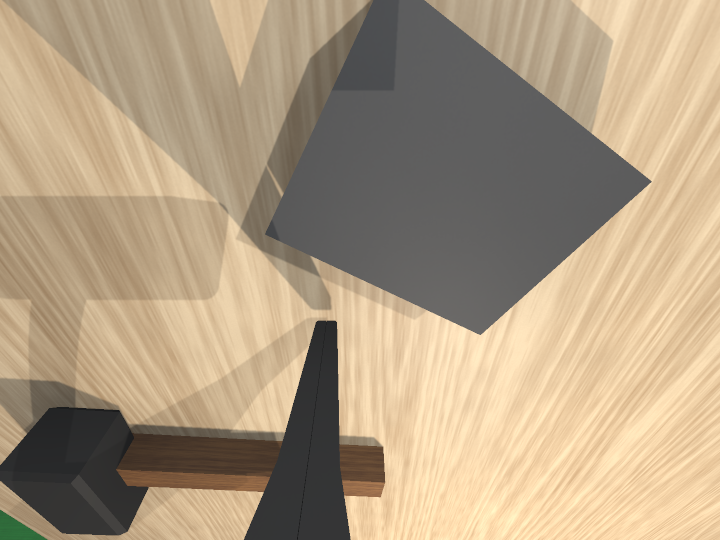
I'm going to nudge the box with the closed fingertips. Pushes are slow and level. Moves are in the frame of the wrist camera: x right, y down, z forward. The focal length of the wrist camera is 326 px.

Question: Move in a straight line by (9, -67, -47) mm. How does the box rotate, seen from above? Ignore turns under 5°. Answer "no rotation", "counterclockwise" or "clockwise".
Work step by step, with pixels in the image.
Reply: The push goes from (327, 324) to (342, 131).
In the image, it goes mostly up.
The center of mass is at (437, 189). Projected to the push's height, it's at (433, 180).
The push's line passes left of the center of mass.
Pushing up, left of the center of mass, turns it clockwise.
Answer: clockwise
